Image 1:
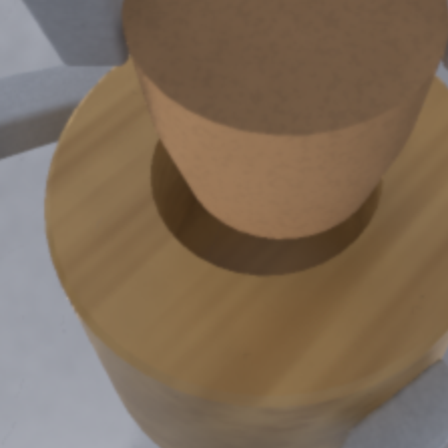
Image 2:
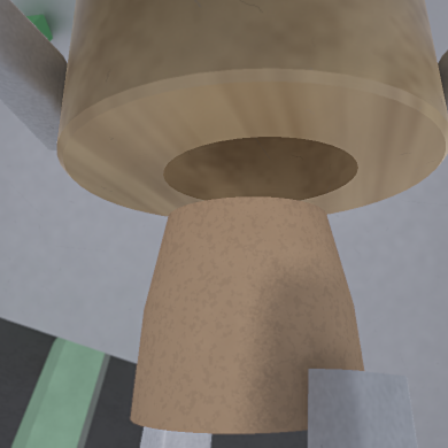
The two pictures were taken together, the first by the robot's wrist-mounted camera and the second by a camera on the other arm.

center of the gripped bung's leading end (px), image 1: (281, 148)
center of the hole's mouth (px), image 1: (267, 167)
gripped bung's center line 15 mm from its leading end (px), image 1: (283, 80)
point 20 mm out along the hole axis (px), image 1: (265, 81)
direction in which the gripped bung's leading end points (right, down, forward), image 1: [-0.01, 0.60, 0.80]
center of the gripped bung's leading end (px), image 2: (247, 219)
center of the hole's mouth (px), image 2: (260, 177)
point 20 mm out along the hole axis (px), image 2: (265, 296)
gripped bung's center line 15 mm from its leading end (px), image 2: (249, 312)
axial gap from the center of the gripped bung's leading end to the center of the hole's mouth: 7 mm
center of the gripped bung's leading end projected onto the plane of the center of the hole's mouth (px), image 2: (246, 179)
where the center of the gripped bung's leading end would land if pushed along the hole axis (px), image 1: (281, 176)

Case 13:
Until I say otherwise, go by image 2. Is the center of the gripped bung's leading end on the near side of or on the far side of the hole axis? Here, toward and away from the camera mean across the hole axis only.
far side

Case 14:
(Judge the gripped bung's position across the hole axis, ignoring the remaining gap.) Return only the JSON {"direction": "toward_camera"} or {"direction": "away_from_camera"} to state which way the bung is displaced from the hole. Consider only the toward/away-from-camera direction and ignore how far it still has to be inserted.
{"direction": "away_from_camera"}

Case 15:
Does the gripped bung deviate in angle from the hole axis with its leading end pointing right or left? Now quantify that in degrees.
0°

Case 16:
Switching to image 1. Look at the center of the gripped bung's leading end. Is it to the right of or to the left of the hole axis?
right

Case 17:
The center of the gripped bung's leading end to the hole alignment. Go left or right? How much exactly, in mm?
2 mm left
